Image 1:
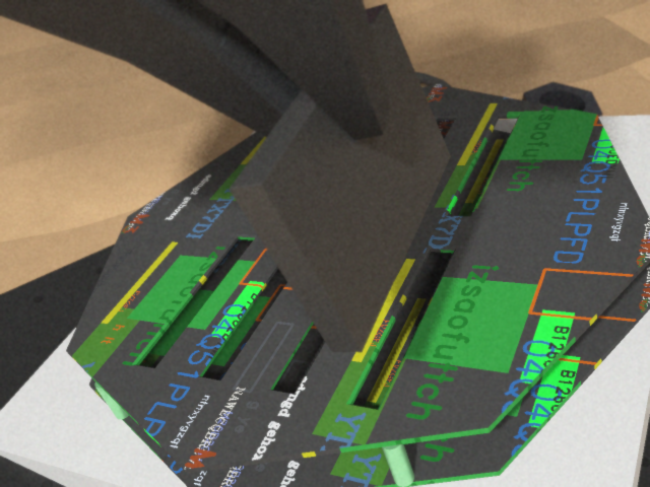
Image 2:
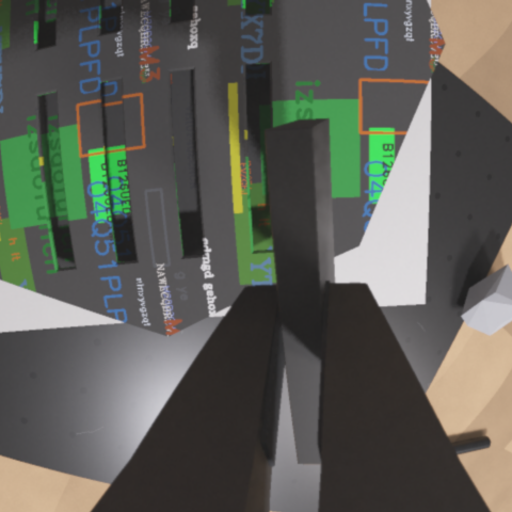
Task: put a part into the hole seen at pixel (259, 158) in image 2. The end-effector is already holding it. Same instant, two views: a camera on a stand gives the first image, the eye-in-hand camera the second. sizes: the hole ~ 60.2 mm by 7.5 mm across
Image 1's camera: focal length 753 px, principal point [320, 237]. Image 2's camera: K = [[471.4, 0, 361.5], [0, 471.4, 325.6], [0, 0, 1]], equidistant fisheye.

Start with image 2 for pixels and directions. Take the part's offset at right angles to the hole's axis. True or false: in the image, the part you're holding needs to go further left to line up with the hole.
True
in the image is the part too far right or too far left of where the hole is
too far right
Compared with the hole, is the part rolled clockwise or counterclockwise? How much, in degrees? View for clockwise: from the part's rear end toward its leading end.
Counterclockwise, 1.2 deg
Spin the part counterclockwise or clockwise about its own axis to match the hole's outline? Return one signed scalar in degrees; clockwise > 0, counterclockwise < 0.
+1.2
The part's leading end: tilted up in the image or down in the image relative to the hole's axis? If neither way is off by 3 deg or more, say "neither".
Up
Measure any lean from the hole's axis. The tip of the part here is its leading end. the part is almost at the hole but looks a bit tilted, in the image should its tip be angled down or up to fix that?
its tip should be angled down.
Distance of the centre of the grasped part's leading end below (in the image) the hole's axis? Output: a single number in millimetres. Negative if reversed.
+19.4
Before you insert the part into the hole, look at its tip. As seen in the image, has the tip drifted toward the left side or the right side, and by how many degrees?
The right side, 8.1 degrees
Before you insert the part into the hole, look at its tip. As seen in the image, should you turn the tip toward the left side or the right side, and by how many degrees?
The left side, 8.1 degrees
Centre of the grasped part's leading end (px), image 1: [398, 244]
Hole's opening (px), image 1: [406, 318]
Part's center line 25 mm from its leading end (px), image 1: [349, 148]
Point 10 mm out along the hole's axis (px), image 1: [398, 291]
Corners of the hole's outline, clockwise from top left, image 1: [429, 247], [453, 248], [377, 407], [349, 402]
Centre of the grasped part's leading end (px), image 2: [319, 247]
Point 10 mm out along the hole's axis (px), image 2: [257, 159]
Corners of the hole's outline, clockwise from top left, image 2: [245, 63], [269, 62], [276, 250], [253, 251]
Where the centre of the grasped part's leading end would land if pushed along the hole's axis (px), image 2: [310, 216]
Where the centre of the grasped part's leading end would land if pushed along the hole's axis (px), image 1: [437, 381]
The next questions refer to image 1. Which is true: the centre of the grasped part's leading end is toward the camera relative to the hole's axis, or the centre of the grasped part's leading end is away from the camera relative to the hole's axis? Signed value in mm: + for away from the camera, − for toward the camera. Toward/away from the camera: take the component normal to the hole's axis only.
-24.5
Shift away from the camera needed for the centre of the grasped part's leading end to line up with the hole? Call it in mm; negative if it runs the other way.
+24.5
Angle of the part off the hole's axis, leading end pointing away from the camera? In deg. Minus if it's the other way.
-1.1
